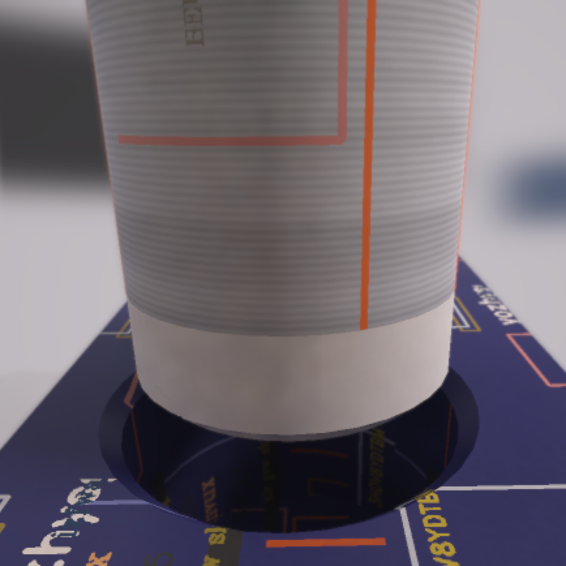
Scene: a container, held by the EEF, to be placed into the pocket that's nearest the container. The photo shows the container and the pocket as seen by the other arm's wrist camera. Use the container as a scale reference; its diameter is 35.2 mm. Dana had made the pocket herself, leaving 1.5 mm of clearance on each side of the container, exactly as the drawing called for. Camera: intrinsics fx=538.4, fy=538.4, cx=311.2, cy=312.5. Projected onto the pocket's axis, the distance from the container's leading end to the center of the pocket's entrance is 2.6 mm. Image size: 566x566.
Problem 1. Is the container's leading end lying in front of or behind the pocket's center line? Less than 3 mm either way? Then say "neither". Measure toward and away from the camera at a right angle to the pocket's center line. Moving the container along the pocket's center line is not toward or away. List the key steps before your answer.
Leading end at (294, 366), pocket at (290, 395)
Gap along the axis ≈ 2.6 mm
Pushed straight in, it lands at (295, 385)
Its miss has a component of 10.1 px away from the viewer
Scale that way ≈ 4.36 px/mm
Offset = 10.1 / 4.36 = 2.3 mm
Final answer: neither
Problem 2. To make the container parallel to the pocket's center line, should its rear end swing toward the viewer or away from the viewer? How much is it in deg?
2 degrees toward
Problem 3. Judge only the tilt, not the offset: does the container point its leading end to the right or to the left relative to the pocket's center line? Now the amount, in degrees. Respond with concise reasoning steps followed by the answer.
Leading end at (294, 366)
30 mm back along its center line: (287, 92)
If it were straight, that would be at (285, 92)
The difference has a component of 2.1 px to the right
At about 10.22 px/mm, that's 2.1 / 10.22 = 0.2 mm
Its rear end leans asin(0.2 / 30) = 0° that way
Final answer: 0 degrees
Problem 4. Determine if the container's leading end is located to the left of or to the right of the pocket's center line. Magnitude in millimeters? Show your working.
Leading end at (294, 366), pocket at (290, 395)
Gap along the axis ≈ 2.6 mm
Pushed straight in, it lands at (295, 385)
Its miss has a component of 4.7 px to the right
Scale that way ≈ 8.47 px/mm
Offset = 4.7 / 8.47 = 0.6 mm
Final answer: 0.6 mm right
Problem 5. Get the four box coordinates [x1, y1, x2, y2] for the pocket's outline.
[119, 328, 458, 514]
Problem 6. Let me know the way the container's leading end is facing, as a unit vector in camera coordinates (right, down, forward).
[0.01, 0.94, 0.35]
